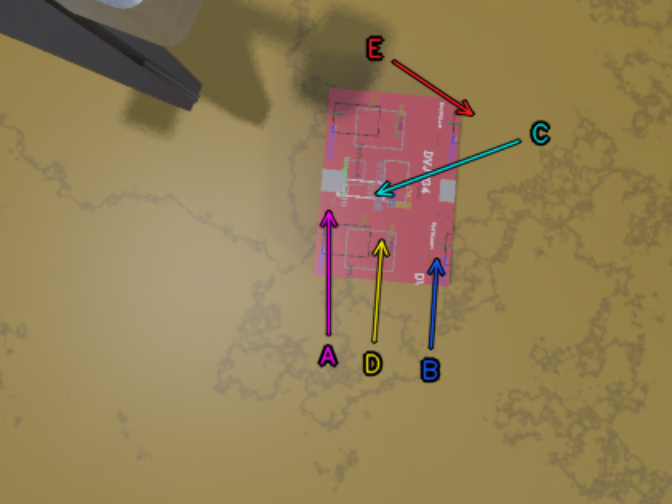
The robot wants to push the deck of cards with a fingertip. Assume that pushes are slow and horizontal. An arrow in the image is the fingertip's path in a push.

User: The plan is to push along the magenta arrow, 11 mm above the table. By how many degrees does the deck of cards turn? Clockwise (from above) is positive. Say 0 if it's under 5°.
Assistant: 27
